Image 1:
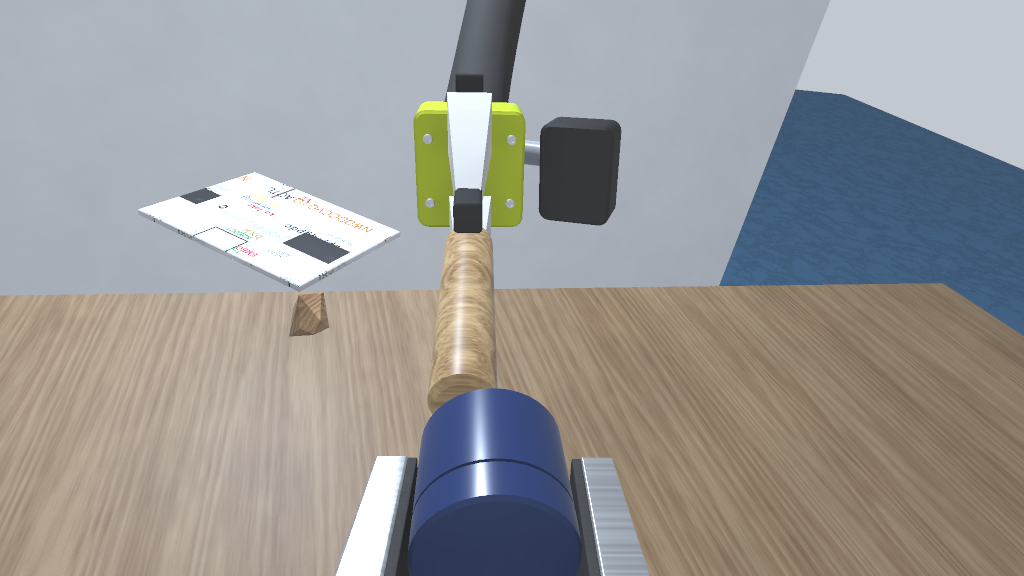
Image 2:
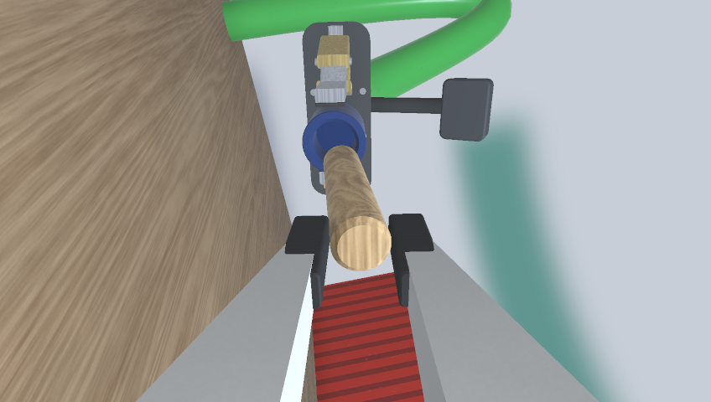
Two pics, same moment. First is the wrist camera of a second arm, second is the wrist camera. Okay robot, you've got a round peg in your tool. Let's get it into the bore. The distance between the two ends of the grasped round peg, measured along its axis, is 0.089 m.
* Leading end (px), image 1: (462,406)
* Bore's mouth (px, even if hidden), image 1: (491,445)
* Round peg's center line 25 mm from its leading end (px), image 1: (464,346)
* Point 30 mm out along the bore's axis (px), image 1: (488,374)
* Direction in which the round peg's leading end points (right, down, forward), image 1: [0.04, 0.52, -0.86]
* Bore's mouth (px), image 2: (334,143)
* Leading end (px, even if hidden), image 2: (341,162)
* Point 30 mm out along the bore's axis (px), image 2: (330,159)
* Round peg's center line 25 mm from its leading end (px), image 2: (344,177)
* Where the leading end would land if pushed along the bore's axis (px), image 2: (341,156)
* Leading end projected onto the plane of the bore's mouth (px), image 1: (461,433)
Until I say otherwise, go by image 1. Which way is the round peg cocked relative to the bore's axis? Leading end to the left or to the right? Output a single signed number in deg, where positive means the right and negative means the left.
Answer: -1
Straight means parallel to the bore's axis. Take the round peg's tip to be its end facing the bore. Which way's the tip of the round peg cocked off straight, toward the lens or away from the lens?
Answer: Away
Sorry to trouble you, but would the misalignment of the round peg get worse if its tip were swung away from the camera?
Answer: Yes
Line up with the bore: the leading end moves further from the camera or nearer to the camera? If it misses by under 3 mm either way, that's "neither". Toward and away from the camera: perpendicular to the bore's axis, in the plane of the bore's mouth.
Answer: Further
